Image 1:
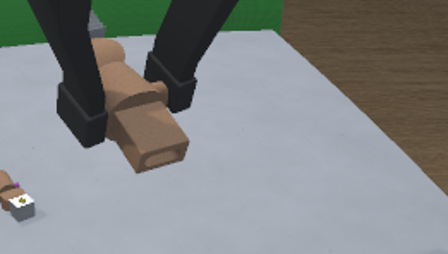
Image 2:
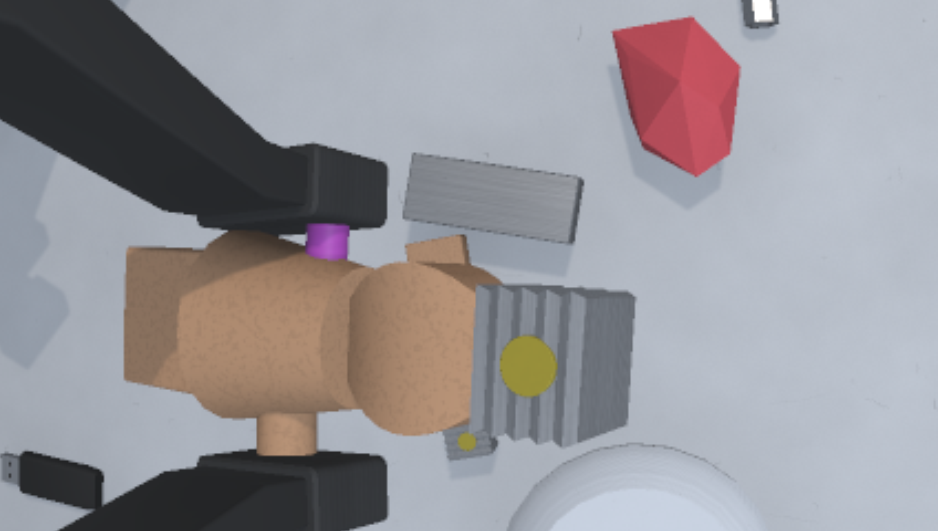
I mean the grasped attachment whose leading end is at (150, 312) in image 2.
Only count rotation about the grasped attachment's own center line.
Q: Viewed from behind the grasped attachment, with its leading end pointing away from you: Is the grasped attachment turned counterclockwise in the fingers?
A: Yes
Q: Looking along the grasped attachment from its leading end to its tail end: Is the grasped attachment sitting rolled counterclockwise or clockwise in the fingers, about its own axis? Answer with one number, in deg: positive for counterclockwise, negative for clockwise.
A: -3
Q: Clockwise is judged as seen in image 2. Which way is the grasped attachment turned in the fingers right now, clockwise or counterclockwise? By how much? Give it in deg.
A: 3° counterclockwise
